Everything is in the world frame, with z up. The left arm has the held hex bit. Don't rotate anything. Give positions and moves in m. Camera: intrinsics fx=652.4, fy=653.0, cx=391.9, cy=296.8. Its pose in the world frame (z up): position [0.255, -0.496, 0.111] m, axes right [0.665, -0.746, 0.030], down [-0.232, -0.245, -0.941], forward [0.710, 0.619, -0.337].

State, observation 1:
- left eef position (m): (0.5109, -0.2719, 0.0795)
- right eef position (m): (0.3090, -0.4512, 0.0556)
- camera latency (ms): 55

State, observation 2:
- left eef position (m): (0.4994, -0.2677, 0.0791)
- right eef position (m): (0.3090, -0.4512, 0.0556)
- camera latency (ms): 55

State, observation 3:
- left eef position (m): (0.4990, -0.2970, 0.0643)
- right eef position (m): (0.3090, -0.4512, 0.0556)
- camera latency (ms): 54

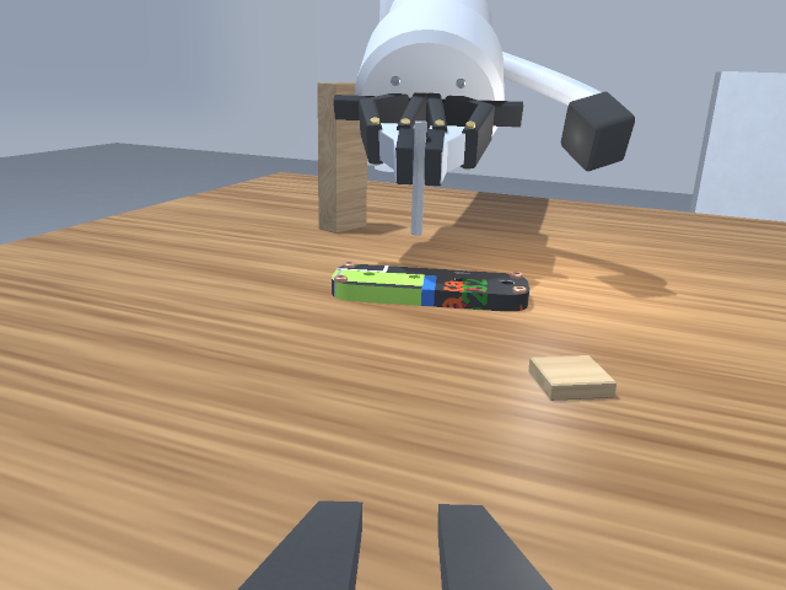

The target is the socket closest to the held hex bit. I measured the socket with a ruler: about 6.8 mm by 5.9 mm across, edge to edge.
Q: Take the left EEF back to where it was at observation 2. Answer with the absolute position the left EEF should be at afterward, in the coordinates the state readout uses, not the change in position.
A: (0.4994, -0.2677, 0.0791)
